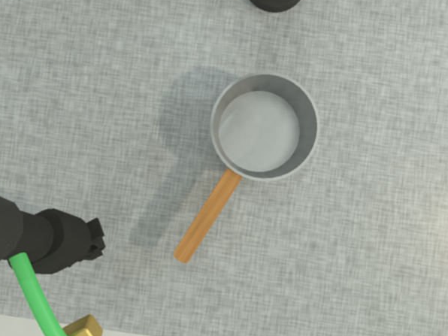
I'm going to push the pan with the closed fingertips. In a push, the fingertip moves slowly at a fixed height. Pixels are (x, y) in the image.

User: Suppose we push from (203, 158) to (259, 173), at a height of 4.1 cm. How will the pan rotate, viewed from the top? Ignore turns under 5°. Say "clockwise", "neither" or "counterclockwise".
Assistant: counterclockwise
